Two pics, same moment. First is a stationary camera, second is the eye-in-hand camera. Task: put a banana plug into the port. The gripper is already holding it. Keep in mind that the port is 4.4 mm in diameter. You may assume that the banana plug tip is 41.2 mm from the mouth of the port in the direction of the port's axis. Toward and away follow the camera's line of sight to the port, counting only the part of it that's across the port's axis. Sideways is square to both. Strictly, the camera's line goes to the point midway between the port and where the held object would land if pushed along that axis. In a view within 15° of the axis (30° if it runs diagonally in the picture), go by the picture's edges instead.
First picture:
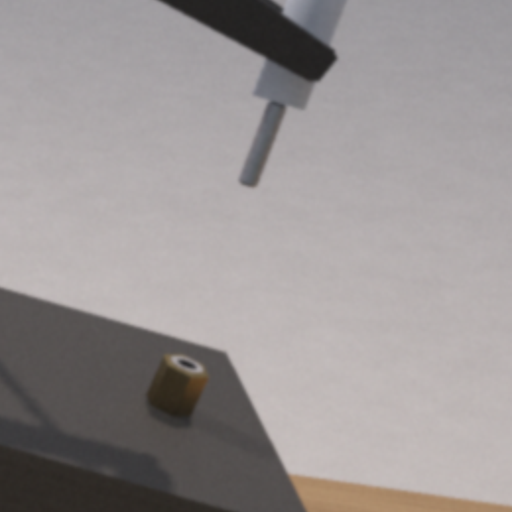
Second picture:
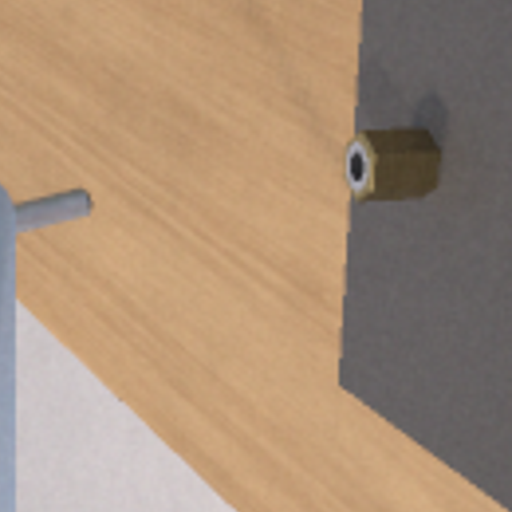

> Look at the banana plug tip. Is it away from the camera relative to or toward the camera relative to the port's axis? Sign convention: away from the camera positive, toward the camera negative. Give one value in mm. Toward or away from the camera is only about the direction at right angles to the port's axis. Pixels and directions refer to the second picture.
-2.9
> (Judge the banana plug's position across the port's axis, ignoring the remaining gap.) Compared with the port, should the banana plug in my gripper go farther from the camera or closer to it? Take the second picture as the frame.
It should go farther from the camera.
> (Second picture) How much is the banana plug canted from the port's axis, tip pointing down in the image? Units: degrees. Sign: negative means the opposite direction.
-11
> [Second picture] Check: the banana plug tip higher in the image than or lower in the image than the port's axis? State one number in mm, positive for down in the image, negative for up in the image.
+2.9
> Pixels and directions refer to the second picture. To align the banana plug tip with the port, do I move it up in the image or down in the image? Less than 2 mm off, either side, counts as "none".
up
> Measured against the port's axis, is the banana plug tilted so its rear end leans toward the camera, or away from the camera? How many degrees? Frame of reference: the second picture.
away, 3 degrees
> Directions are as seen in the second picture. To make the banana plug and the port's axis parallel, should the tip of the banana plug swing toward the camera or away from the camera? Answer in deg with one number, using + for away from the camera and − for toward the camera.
+3
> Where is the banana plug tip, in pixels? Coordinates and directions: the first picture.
(246, 185)
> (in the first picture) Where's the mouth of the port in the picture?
(187, 364)
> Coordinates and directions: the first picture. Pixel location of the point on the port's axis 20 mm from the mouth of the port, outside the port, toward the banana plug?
(224, 283)
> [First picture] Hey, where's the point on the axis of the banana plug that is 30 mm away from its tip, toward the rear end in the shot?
(299, 46)
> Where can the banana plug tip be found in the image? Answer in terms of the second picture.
(89, 200)
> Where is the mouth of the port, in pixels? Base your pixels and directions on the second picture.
(357, 166)
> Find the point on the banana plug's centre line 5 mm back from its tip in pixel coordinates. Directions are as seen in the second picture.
(53, 209)
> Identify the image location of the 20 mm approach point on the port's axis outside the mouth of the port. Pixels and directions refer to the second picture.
(226, 172)
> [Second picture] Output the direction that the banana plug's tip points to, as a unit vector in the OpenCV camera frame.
[0.95, -0.25, 0.17]
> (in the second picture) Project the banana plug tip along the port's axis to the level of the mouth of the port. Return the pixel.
(367, 186)
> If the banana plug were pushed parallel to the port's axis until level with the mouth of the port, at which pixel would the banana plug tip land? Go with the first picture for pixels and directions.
(169, 355)
